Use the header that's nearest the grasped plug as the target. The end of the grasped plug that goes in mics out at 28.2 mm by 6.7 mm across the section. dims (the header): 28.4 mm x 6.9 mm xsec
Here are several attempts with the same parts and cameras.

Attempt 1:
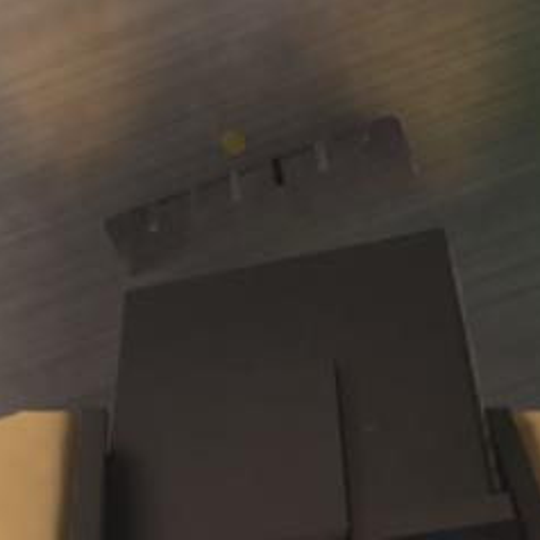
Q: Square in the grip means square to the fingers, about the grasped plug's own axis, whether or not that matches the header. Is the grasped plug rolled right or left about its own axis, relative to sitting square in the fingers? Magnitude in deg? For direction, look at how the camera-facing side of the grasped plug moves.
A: 18° left

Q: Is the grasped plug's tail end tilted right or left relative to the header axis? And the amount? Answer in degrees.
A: 4° left

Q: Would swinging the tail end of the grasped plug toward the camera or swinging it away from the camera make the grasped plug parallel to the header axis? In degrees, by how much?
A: 10° toward

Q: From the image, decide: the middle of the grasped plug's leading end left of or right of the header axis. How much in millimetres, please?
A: 1.5 mm right

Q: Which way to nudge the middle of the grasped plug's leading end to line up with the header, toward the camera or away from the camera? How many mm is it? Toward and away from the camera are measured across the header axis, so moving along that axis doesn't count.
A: 4.0 mm toward
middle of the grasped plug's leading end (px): (288, 285)
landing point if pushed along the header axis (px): (280, 234)
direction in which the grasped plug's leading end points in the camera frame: [0.05, -0.53, 0.84]

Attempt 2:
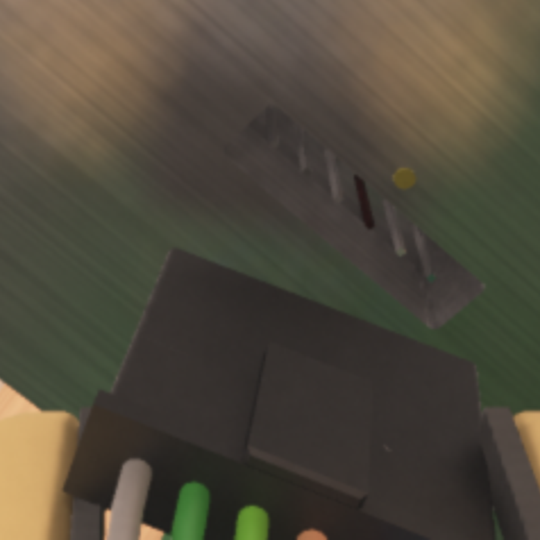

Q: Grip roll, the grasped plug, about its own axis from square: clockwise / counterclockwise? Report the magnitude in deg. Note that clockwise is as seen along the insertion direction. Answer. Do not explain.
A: 18° clockwise

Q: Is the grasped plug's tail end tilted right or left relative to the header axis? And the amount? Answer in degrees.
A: 7° left

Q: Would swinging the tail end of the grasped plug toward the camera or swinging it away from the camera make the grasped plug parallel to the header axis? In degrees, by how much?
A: 9° away

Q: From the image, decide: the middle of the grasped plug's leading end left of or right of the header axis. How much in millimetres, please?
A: 5.8 mm left

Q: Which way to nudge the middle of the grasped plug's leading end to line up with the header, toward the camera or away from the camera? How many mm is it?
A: 4.3 mm toward
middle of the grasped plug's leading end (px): (310, 335)
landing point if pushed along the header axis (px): (301, 268)
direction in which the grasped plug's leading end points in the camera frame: [0.18, -0.22, 0.96]

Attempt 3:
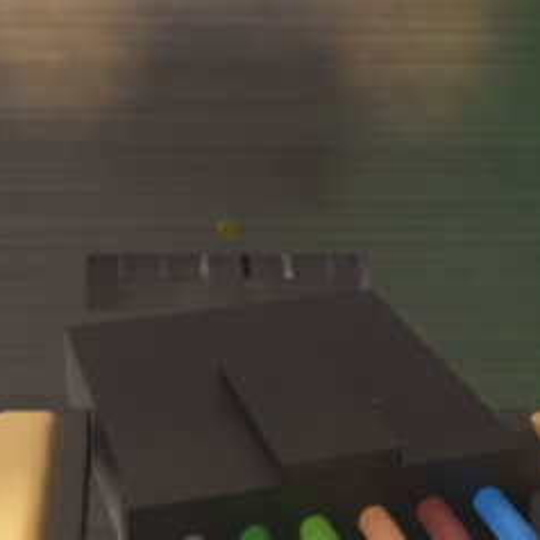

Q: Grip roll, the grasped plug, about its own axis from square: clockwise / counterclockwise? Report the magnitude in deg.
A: 1° counterclockwise

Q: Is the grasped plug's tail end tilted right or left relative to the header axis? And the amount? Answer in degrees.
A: 14° right

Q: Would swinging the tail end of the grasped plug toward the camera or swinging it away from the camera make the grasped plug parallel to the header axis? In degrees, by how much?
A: 10° away

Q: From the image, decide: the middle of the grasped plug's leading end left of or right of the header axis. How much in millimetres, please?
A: 0.7 mm left

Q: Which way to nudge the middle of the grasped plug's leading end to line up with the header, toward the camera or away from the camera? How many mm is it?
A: 4.6 mm away
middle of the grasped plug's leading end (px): (224, 341)
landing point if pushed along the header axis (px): (216, 244)
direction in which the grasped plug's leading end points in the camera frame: [-0.23, -0.18, 0.96]

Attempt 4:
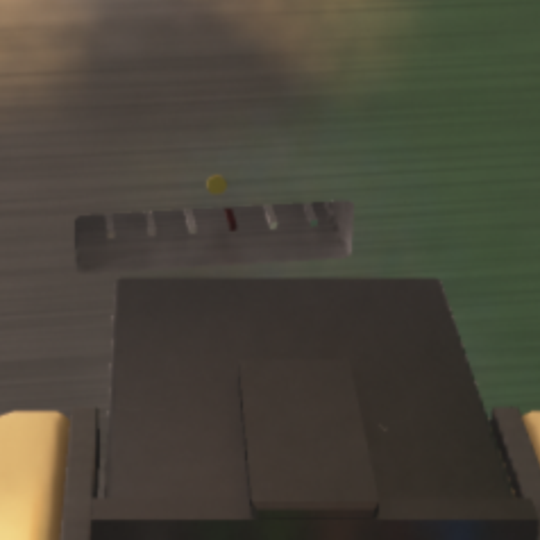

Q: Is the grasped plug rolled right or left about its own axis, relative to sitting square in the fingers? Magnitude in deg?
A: 0°

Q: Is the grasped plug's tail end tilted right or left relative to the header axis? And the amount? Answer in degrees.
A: 6° left

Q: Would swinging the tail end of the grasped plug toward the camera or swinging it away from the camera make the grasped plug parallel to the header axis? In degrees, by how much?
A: 2° away

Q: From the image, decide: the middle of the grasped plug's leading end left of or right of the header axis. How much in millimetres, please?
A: 3.7 mm right

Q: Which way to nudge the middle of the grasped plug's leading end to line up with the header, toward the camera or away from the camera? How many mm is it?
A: 4.1 mm away
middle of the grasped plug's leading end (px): (276, 308)
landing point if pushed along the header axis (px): (241, 193)
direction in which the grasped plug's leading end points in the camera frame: [0.00, -0.38, 0.93]

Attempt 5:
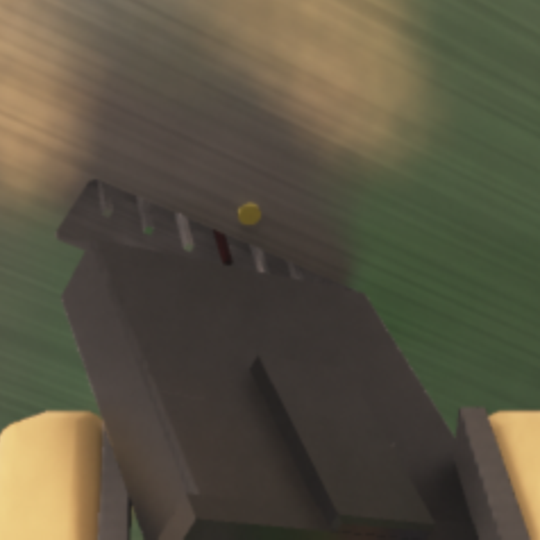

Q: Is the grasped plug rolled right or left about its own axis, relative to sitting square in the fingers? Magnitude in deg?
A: 27° right

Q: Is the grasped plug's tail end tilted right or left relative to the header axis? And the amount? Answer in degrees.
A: 8° right

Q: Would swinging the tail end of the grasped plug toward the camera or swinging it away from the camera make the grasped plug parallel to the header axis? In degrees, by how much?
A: 6° toward

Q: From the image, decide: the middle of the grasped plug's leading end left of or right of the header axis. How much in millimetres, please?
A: 0.0 mm

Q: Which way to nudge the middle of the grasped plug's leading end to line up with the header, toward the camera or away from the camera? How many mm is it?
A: 0.0 mm
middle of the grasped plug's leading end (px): (219, 294)
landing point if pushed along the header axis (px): (211, 266)
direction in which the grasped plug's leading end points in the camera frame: [-0.29, -0.48, 0.83]

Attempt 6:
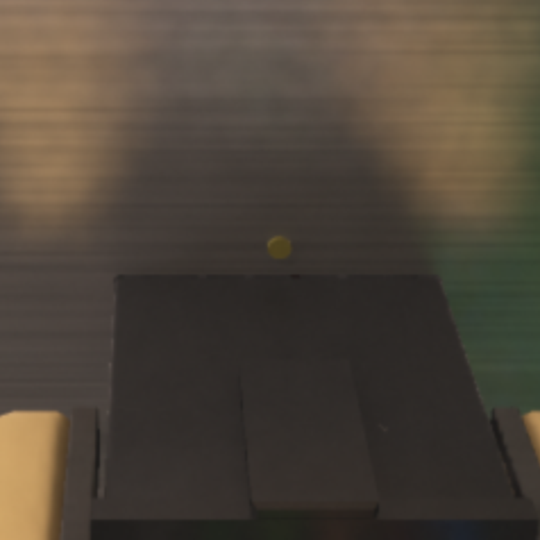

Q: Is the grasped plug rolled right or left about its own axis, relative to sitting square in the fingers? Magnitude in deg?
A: 0°

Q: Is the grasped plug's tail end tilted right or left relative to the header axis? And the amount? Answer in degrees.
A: 0°

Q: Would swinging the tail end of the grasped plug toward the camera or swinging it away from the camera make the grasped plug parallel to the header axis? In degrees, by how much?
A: 0°

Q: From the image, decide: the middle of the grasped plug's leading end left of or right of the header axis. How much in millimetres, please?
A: 0.0 mm

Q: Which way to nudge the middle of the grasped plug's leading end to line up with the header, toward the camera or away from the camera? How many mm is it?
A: 0.0 mm
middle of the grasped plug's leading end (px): (276, 308)
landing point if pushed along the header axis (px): (276, 307)
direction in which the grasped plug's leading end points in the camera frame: [0.00, -0.38, 0.93]

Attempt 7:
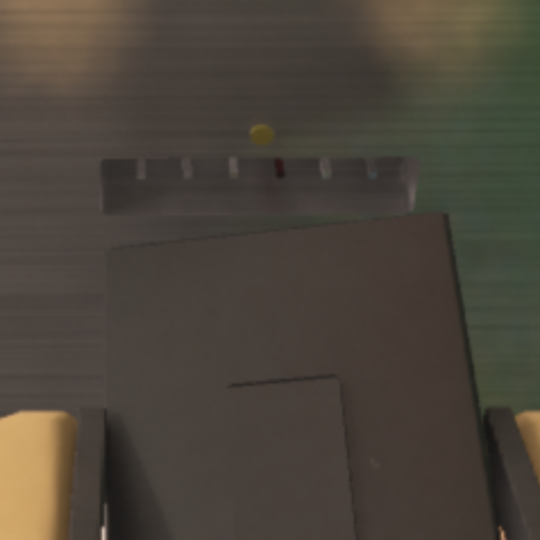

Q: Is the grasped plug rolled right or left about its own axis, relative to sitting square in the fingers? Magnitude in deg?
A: 12° left

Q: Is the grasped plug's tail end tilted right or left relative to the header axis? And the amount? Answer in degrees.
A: 2° left

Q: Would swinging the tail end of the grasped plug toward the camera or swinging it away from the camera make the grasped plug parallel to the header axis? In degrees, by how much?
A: 20° toward

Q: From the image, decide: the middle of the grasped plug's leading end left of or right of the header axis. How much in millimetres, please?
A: 1.1 mm right

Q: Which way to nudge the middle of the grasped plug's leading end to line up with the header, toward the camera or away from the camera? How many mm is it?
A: 1.9 mm away
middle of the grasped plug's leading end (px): (277, 245)
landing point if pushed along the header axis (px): (268, 169)
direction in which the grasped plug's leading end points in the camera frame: [-0.02, -0.82, 0.58]

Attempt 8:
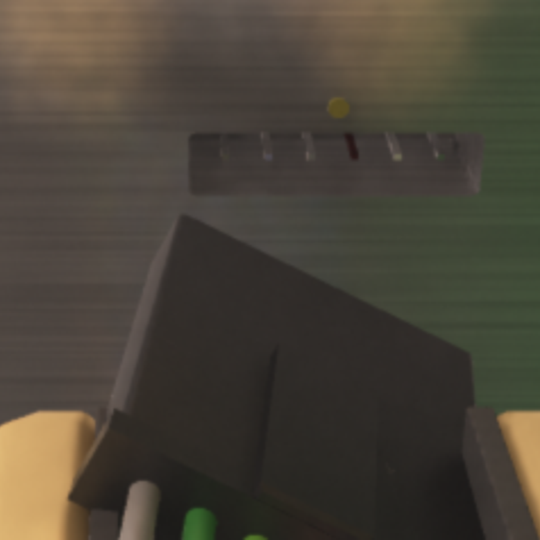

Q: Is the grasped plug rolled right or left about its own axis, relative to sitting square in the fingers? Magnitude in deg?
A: 24° right

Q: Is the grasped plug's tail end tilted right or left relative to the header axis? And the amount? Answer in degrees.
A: 9° left

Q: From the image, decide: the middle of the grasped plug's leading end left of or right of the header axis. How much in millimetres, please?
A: 5.0 mm left

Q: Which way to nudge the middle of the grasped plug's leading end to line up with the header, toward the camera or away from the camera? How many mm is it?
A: 4.1 mm toward
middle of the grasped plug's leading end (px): (310, 309)
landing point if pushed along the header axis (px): (292, 210)
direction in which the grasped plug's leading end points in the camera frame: [0.17, -0.38, 0.91]
